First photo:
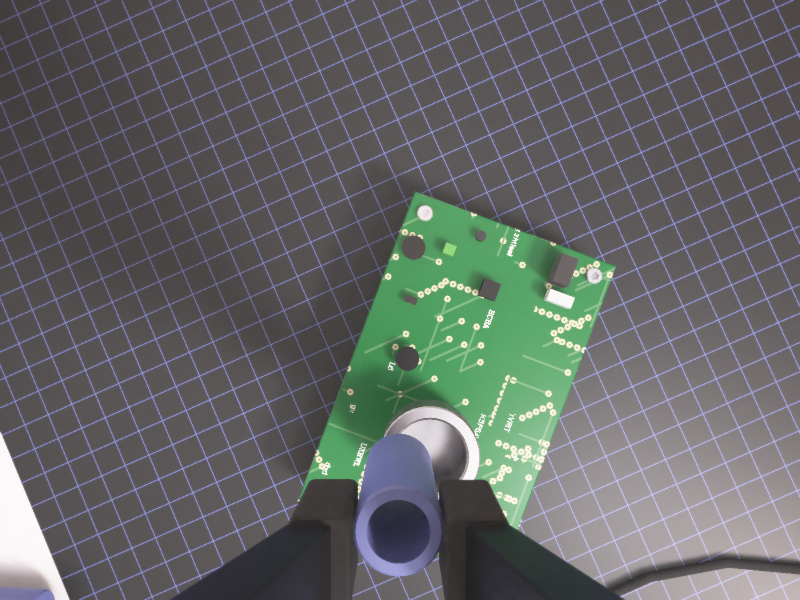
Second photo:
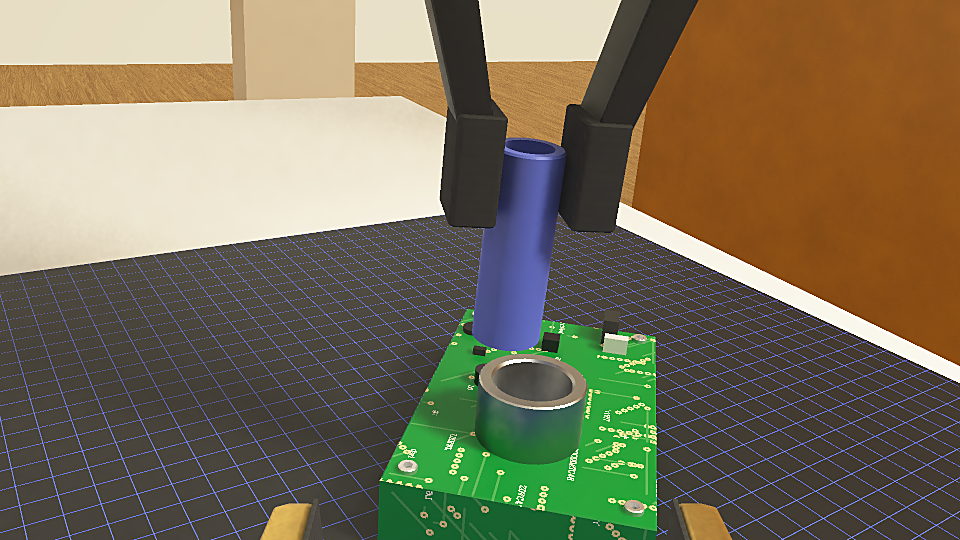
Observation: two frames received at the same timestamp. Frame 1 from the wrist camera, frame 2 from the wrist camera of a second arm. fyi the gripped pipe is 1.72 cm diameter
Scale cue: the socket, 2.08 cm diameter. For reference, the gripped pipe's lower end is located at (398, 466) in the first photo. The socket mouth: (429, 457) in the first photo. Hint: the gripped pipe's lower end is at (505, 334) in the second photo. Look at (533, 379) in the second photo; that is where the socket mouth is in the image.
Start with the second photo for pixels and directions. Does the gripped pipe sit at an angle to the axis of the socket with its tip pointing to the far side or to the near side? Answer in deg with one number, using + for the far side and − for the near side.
1
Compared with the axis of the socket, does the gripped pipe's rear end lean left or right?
Right
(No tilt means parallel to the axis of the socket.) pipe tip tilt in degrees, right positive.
-2
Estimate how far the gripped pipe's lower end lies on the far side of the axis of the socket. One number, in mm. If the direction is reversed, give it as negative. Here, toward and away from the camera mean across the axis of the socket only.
-2
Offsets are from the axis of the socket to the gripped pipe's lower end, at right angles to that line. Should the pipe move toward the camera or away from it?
away
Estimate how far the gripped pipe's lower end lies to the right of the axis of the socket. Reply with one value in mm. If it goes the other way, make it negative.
-8
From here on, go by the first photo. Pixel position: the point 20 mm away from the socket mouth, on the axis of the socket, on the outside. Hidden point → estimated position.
(431, 473)
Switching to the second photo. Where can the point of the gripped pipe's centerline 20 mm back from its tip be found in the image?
(515, 262)
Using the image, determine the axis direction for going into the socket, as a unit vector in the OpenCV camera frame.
[-0.07, 0.92, 0.38]
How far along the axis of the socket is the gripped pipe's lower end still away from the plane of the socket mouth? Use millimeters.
13 mm
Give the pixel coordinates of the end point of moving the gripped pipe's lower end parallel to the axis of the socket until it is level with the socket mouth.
(501, 379)
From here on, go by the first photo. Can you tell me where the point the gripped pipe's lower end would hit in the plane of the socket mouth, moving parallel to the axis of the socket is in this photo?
(400, 455)
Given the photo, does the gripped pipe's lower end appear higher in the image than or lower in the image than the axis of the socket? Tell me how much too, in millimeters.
0 mm
